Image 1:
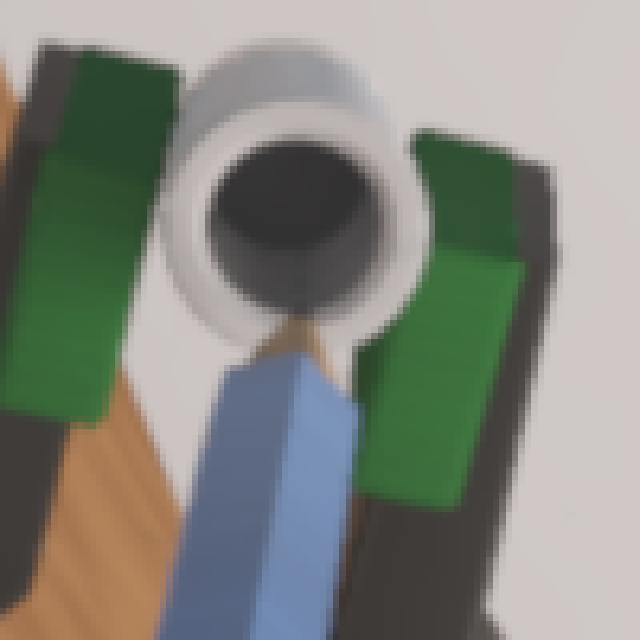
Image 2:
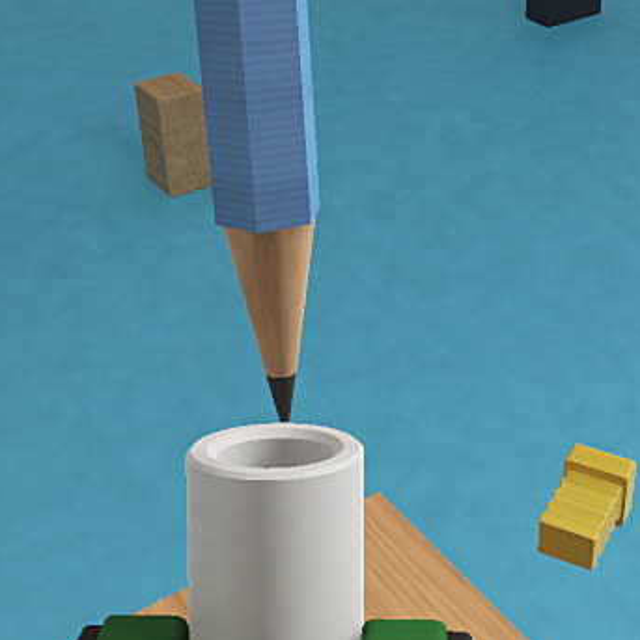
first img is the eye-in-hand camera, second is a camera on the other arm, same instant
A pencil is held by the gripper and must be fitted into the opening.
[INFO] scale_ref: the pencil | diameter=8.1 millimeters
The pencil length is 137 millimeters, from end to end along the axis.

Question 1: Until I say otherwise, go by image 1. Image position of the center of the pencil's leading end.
(302, 309)
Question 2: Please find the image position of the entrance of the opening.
(294, 228)
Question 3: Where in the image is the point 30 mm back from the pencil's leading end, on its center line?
(261, 524)
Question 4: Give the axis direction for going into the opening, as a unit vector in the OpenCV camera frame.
[-0.10, -0.19, 0.98]
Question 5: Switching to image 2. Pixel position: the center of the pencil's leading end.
(284, 419)
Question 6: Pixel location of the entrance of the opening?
(275, 446)
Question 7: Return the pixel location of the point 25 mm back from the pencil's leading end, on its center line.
(260, 110)
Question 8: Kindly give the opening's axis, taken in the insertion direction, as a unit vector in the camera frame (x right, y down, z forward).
[-0.01, 0.99, 0.14]
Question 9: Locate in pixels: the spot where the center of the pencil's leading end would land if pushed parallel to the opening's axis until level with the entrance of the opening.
(284, 461)
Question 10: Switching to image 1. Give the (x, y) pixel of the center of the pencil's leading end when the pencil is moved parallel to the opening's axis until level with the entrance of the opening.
(301, 300)
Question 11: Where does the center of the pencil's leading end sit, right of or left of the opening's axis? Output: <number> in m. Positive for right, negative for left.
0.0003
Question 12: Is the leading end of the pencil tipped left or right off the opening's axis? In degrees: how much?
right, 5.0°
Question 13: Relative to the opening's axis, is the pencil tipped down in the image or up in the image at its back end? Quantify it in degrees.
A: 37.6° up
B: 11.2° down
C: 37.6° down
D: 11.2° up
B
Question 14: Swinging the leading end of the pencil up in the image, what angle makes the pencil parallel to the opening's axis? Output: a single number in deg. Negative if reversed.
-11.2
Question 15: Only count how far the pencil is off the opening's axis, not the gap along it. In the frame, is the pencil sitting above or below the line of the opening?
Below
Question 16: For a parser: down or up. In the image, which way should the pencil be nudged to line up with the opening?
up
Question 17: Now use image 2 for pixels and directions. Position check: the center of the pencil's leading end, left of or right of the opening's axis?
right
